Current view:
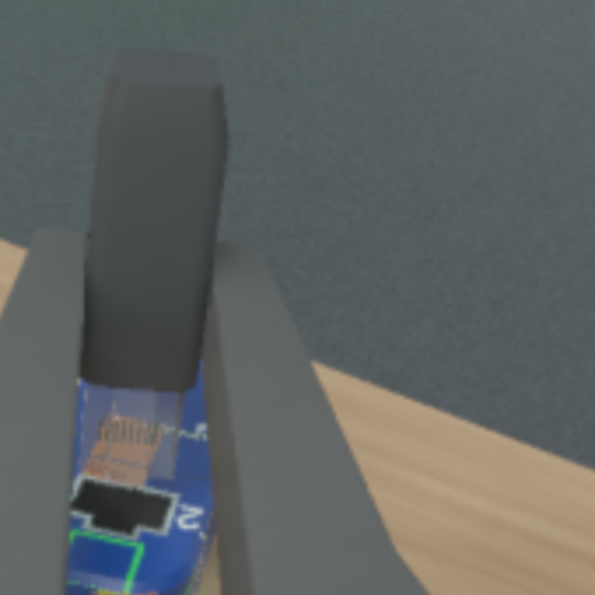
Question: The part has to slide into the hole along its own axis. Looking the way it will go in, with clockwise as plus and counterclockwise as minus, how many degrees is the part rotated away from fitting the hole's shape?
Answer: -13°

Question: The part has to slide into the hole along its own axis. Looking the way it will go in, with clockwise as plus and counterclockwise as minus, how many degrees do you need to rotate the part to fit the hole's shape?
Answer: +13°
